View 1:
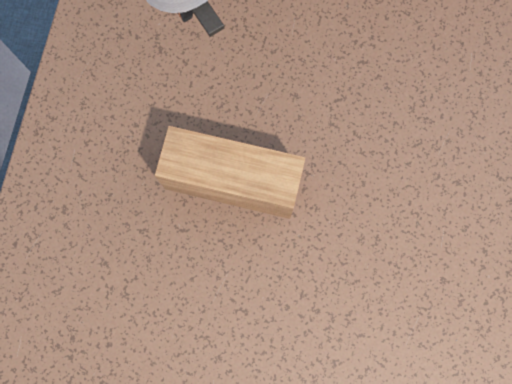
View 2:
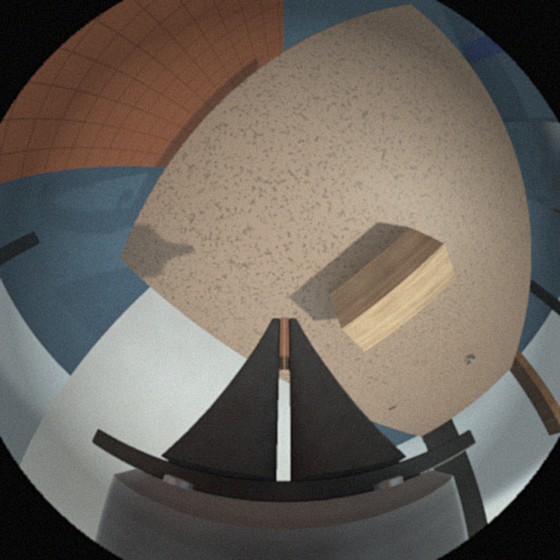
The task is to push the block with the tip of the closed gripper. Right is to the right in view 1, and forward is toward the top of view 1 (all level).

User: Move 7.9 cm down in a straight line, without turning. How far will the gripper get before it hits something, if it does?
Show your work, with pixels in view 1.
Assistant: Path of the gripper's tip: (184, 15) to (194, 56)
Height above the table: 11.8 cm to 3.9 cm
Nothing is in the way.
Answer: All the way
